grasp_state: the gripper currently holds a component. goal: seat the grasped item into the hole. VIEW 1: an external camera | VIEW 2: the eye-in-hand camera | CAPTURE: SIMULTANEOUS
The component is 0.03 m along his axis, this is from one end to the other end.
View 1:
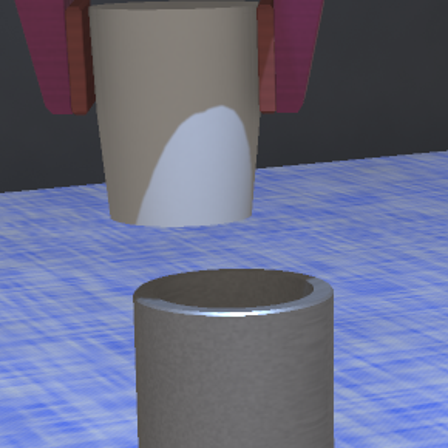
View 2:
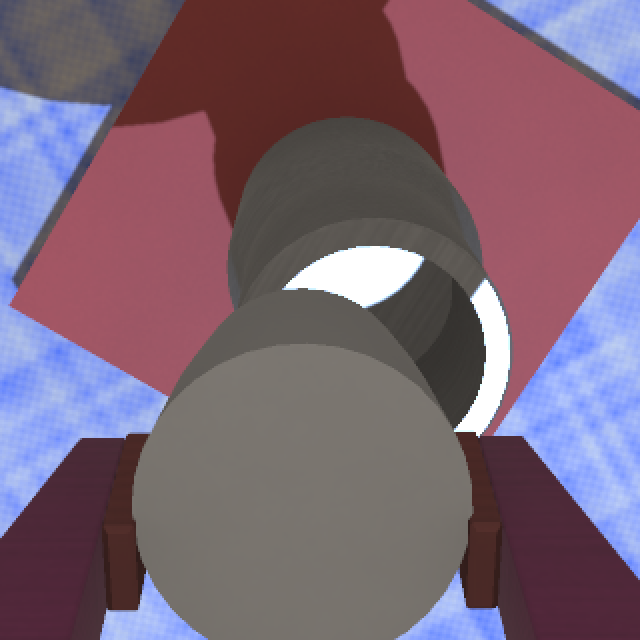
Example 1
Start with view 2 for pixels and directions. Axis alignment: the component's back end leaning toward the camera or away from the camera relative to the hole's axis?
Toward
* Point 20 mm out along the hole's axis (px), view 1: (230, 153)
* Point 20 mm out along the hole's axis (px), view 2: (385, 421)
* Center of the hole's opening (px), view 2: (372, 357)
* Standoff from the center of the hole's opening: 11.0 mm
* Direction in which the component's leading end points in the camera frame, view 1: [0.02, 0.97, 0.26]
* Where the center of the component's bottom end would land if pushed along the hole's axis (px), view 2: (301, 360)
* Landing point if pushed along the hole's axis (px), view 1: (183, 289)
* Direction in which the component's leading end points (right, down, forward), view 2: [-0.02, -0.20, 0.98]
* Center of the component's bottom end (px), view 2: (301, 393)
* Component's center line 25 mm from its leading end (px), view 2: (302, 485)
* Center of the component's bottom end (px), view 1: (181, 215)
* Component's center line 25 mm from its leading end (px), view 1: (177, 39)
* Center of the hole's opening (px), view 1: (233, 289)
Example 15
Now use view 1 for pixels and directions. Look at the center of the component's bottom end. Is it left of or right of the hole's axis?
Left
